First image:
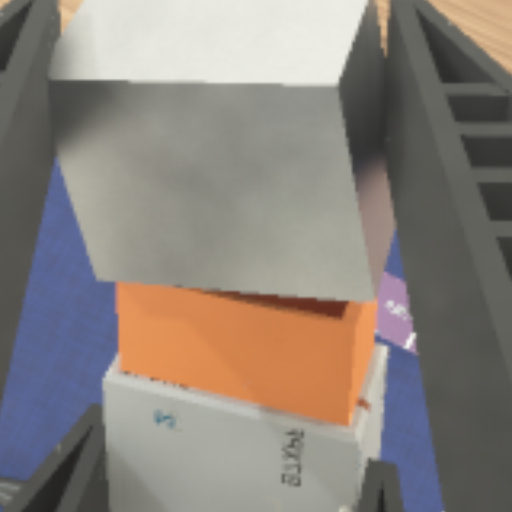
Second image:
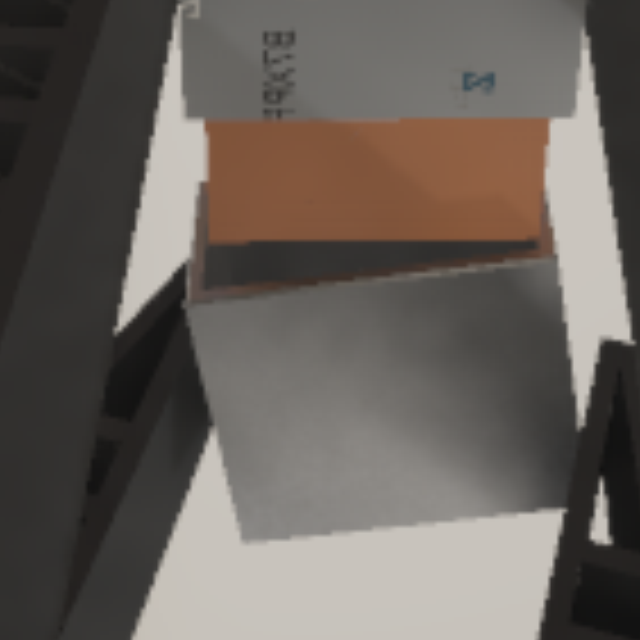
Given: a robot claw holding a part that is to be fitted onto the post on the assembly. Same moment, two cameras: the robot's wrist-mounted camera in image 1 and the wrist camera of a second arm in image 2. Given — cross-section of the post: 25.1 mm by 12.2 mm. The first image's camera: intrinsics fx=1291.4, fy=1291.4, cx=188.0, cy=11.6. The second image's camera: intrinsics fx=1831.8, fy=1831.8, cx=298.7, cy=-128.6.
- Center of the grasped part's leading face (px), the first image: (252, 237)
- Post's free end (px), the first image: (250, 263)
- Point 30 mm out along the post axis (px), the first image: (255, 7)
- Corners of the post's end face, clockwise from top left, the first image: (157, 207), (381, 253), (355, 327), (116, 273)
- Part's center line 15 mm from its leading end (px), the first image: (225, 122)
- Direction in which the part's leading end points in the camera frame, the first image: [0.20, 0.83, 0.51]
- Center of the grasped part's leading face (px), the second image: (367, 216)
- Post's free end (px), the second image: (370, 184)
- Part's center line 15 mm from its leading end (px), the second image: (393, 360)
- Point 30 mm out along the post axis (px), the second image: (363, 434)
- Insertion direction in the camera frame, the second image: [0.00, -0.83, -0.56]
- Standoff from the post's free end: 3.4 mm
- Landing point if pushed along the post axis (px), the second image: (368, 185)
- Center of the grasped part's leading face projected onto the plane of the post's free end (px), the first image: (251, 264)
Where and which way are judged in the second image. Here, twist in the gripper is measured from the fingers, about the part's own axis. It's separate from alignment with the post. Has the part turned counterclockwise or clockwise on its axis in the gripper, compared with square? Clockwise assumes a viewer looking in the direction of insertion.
Clockwise
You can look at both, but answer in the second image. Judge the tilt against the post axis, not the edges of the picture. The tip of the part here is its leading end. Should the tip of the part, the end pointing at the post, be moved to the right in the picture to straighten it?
Yes
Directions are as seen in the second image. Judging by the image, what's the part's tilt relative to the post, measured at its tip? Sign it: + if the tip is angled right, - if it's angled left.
-10°
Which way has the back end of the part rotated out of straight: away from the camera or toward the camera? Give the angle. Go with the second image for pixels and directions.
Toward the camera, 7°
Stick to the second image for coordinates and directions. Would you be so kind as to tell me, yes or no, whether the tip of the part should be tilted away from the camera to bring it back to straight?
No
